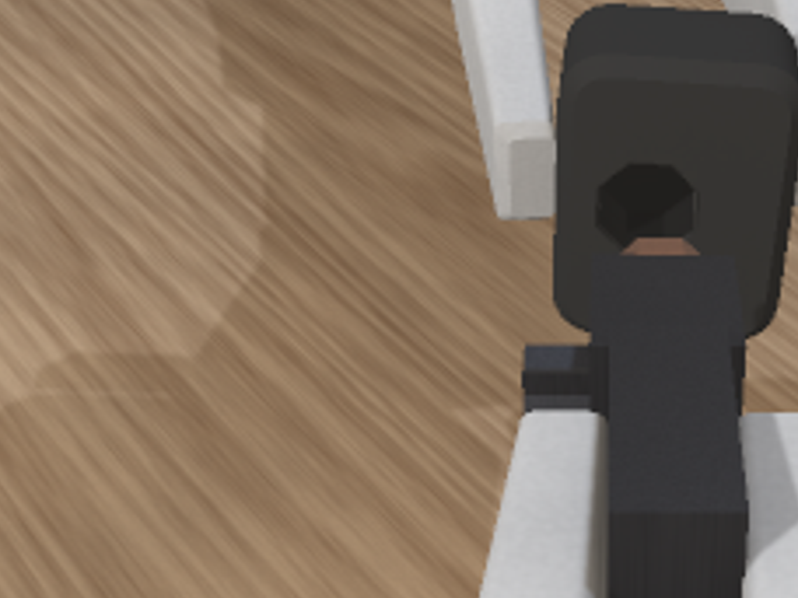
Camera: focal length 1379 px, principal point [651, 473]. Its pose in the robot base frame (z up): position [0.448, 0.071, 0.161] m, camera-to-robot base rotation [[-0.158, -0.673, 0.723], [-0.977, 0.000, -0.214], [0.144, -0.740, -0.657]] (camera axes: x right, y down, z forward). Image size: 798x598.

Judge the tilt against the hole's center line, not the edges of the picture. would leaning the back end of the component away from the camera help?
yes
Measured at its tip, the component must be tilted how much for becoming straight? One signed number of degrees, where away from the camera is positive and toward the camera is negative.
-3°
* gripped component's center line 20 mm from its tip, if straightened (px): [658, 399]
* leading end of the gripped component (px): [659, 283]
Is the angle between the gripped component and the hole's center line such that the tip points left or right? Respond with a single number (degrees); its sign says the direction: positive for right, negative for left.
-1
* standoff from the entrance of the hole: 18 mm
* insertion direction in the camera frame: [0.01, -0.64, 0.77]
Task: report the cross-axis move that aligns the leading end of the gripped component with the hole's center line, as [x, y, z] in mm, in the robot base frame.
[0.1, 1.1, -2.0]
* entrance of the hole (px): [647, 210]
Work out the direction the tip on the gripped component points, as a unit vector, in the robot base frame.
[0.98, -0.15, -0.09]
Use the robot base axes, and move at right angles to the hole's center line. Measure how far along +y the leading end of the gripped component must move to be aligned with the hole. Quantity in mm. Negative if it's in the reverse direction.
+1
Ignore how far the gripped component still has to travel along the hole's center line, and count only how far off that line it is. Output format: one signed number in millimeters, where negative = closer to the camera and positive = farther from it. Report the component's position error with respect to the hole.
-2
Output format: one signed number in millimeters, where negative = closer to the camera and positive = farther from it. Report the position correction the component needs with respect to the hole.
2
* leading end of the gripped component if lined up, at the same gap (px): [645, 298]
